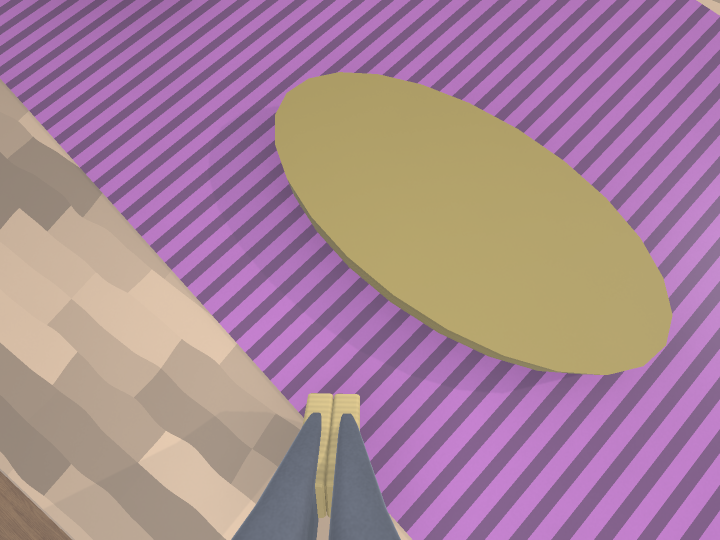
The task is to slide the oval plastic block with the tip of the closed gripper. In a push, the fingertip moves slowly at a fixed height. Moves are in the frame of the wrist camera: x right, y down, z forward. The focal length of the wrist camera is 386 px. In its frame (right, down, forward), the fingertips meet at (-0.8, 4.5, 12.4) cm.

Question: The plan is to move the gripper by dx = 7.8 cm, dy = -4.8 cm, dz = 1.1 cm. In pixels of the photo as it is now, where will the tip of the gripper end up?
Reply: (560, 261)

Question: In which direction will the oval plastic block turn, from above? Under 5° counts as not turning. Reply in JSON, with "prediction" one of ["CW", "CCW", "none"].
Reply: {"prediction": "CCW"}

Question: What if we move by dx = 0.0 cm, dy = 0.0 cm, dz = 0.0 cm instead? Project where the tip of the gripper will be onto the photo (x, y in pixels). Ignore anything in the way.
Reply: (333, 409)
